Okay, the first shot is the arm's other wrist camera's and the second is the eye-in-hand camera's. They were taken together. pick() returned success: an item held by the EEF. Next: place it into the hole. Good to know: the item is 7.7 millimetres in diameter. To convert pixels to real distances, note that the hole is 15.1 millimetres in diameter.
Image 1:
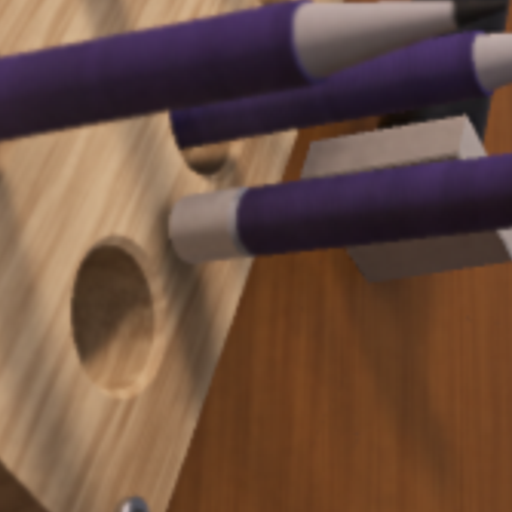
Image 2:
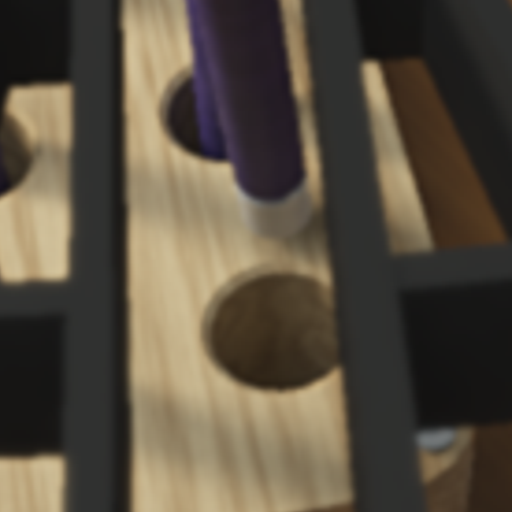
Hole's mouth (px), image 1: (121, 315)
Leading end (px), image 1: (185, 229)
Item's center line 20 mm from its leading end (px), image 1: (338, 211)
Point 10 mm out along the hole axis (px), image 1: (207, 302)
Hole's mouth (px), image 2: (281, 326)
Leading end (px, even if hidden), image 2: (277, 212)
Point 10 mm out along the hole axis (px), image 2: (277, 275)
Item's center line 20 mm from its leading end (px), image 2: (260, 120)
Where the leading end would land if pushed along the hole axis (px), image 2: (278, 221)
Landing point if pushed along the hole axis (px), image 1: (171, 232)
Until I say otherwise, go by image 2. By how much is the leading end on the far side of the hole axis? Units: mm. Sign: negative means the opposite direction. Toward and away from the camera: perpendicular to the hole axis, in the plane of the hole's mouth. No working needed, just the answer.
+14
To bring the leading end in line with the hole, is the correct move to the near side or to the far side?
Near side
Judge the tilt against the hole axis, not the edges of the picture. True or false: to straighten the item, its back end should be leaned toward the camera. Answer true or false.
false
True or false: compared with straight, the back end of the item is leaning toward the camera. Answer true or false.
true
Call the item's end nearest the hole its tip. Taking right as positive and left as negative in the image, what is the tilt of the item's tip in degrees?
3°
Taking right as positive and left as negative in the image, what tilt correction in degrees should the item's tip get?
-3°
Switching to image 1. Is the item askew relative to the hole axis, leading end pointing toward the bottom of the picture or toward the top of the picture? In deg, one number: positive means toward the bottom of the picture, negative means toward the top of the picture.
-2
